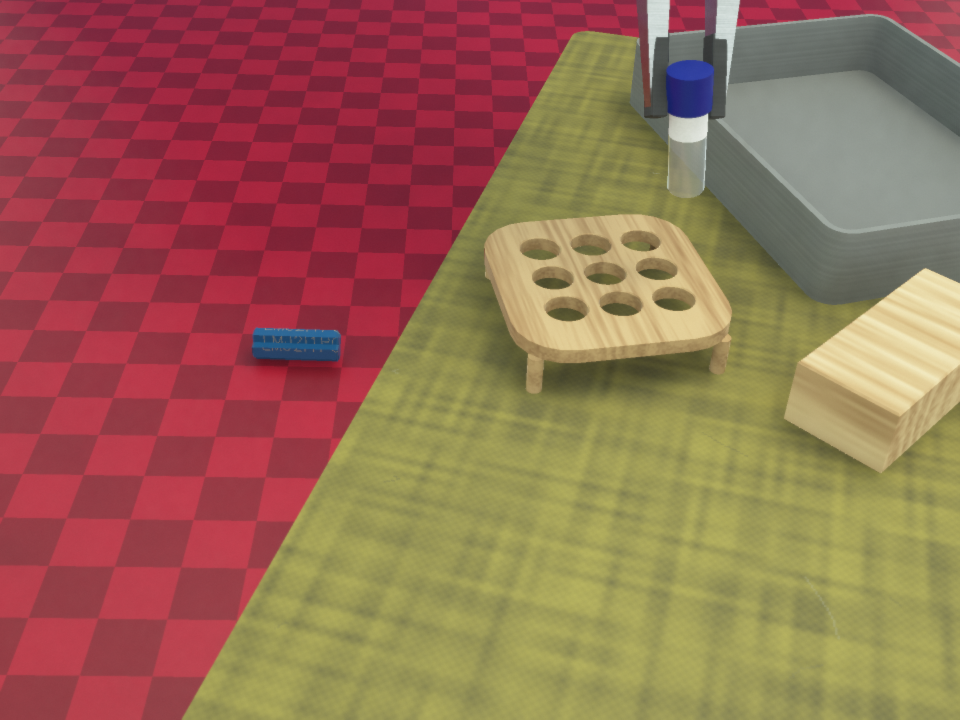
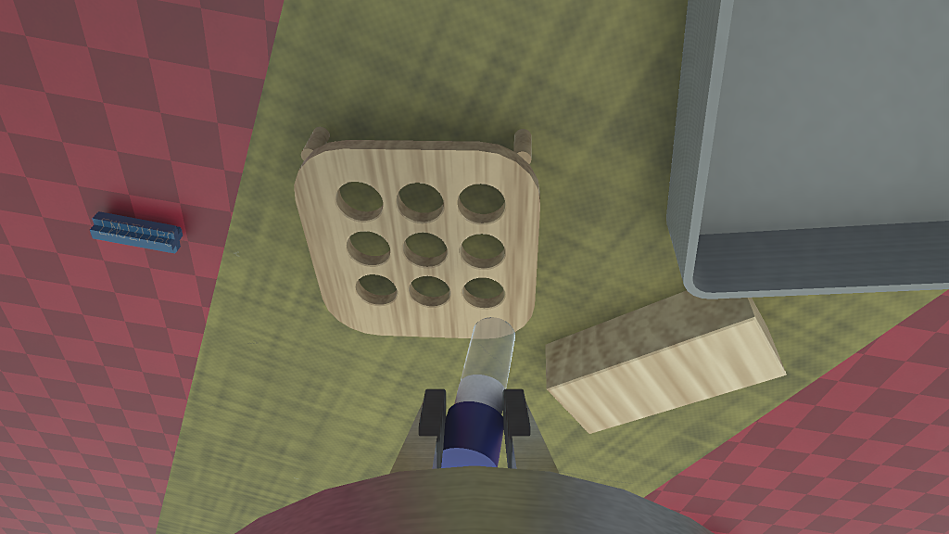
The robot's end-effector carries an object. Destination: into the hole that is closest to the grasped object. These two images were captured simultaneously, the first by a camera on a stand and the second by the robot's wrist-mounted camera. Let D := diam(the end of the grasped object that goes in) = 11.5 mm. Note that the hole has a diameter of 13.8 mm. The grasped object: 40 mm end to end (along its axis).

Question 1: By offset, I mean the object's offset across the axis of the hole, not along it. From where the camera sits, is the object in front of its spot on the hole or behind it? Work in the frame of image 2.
behind
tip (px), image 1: (685, 189)
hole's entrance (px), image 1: (656, 267)
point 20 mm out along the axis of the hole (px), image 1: (664, 215)
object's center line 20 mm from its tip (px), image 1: (687, 132)
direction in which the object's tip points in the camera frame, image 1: [0.08, 0.78, 0.63]
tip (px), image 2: (494, 330)
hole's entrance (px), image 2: (482, 252)
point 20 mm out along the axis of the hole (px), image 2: (478, 298)
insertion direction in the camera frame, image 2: [0.07, -0.66, 0.75]
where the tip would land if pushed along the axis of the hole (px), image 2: (499, 257)
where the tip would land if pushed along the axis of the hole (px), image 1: (673, 269)
